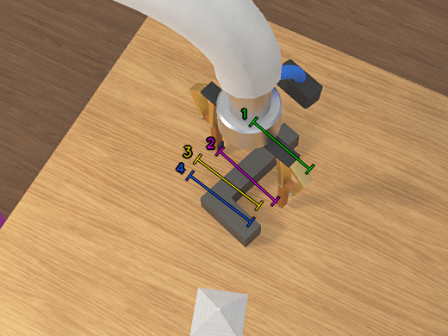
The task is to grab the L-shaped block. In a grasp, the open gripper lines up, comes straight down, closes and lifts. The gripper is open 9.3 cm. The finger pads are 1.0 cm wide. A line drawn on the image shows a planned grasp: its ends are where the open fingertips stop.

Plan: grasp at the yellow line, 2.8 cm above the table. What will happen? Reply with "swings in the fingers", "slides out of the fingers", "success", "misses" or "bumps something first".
misses
